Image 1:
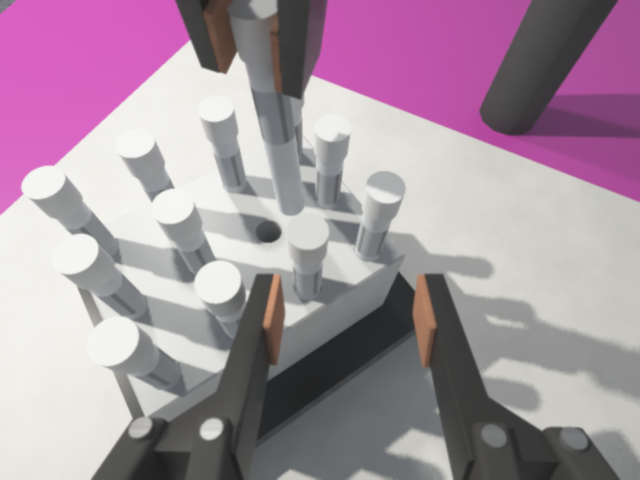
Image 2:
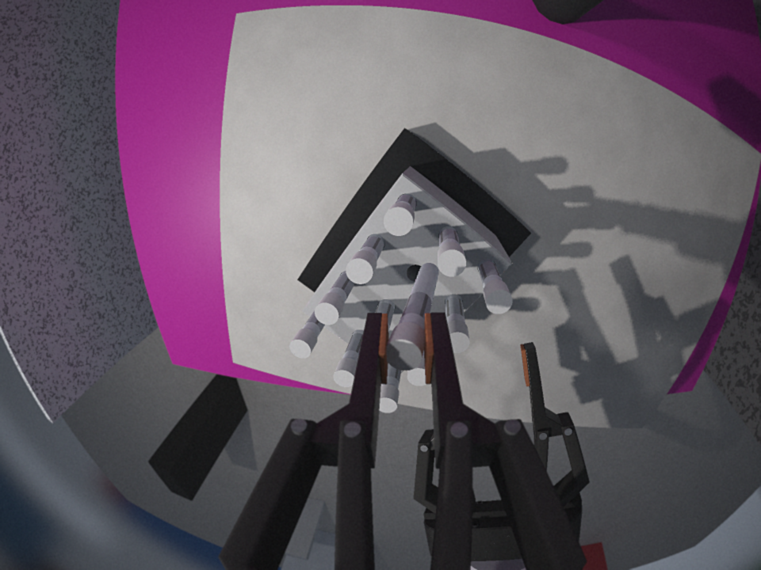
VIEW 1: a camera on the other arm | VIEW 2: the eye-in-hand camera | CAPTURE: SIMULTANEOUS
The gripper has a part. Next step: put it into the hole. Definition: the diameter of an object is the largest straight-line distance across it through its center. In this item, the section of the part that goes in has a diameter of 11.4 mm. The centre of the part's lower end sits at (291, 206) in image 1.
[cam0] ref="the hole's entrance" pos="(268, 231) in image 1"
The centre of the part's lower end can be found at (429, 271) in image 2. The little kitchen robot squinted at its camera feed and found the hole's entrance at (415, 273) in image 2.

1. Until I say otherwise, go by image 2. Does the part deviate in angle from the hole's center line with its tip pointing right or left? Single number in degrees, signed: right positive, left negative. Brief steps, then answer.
Tip at (429, 271)
50 mm back along its center line: (417, 310)
If it were straight, that would be at (427, 313)
The difference has a component of 9.9 px left
At about 2.22 px/mm, that's 9.9 / 2.22 = 4.5 mm
Its rear end leans asin(4.5 / 50) = 5° that way, so its tip points right
Final answer: 5
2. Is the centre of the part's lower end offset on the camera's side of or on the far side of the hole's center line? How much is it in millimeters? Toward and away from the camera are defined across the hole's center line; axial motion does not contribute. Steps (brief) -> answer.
Image 2: tip at (429, 271), hole at (415, 273)
Image 1: tip at (291, 206), hole at (268, 231)
Let g be the gap along the axis, d the offset away from image 2's camera, and s the offset to the right in image 2
s ≈ 8.1 mm
In image 2 it looks -2.3 mm out along the axis: 0.38 g + 0.92 d - 0.05 s = -2.3
In image 1 it looks 9.1 mm out along the axis: 0.5 g - 0.71 d - 0.49 s = 9.1
Solving: g = 14.6 mm, d = -8.1 mm
Final answer: 8.1 mm to the camera's side
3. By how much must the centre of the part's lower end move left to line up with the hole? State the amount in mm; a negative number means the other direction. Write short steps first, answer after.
Tip at (429, 271), hole at (415, 273)
Gap along the axis ≈ 14.4 mm
Pushed straight in, it lands at (429, 262)
Its miss has a component of 12.9 px right
Scale that way ≈ 1.59 px/mm
Offset = 12.9 / 1.59 = 8.1 mm
Final answer: 8.1
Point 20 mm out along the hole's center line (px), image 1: (264, 207)
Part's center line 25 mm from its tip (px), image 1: (284, 167)
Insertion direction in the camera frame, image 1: [-0.03, 0.48, 0.88]
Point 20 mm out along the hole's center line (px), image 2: (413, 286)
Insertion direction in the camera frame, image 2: [0.15, -0.41, 0.90]
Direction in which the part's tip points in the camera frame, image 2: [0.23, -0.39, 0.89]
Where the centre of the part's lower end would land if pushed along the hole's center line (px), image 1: (292, 223)
